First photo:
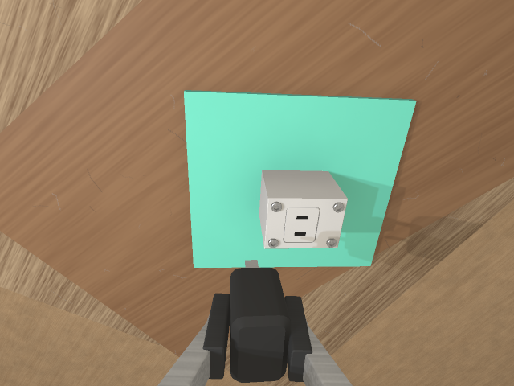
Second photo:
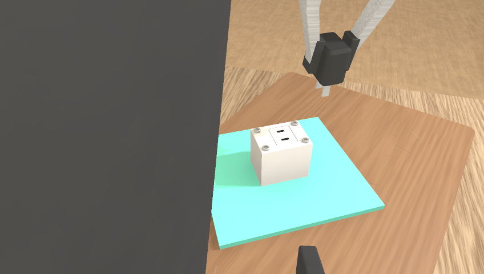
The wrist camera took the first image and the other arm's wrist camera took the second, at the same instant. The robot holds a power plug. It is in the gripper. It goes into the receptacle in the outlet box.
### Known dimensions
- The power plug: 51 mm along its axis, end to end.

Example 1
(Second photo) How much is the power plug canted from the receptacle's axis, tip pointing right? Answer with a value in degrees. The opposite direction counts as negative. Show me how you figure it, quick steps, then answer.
Tip at (321, 92)
50 mm back along its center line: (332, 42)
If it were straight, that would be at (330, 39)
The difference has a component of 2.0 px right
At about 1.27 px/mm, that's 2.0 / 1.27 = 1.6 mm
Its rear end leans asin(1.6 / 50) = 2° that way, so its tip points left
=> -2

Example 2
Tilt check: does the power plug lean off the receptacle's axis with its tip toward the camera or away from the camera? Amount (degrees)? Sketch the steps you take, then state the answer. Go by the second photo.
If it were straight, the power plug would be seen about 59° from end-on
It's seen about 54° from end-on
Its rear end leans 59 - 54 = 5° toward the camera, so its tip points away from the camera
=> away, 5 degrees

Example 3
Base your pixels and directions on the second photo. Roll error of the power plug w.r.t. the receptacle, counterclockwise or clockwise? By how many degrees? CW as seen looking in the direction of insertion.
0 degrees

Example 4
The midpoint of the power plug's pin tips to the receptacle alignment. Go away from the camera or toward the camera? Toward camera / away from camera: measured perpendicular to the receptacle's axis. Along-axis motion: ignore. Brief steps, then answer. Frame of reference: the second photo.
The second photo: tip at (321, 92), receptacle at (282, 135)
The first photo: tip at (250, 271), receptacle at (301, 225)
Let g be the gap along the axis, d the offset away from the second photo's camera, and s the offset to the right in the second photo
s ≈ 31.3 mm
In the second photo it looks 41.8 mm out along the axis: 0.78 g + 0.63 d - 0.04 s = 41.8
In the first photo it looks -32.5 mm across the axis (right is positive): -0.76 d - 0.64 s = -32.5
Solving: g = 41.9 mm, d = 16.4 mm
=> toward
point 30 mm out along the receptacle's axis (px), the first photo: (311, 255)
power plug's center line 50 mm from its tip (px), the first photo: (260, 353)
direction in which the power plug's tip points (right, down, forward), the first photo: [-0.09, -0.37, 0.93]
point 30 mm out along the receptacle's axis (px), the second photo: (284, 109)
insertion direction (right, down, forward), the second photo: [0.02, 0.77, 0.64]
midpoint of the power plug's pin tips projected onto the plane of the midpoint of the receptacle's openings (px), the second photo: (316, 128)
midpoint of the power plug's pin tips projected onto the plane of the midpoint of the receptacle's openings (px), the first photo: (247, 225)
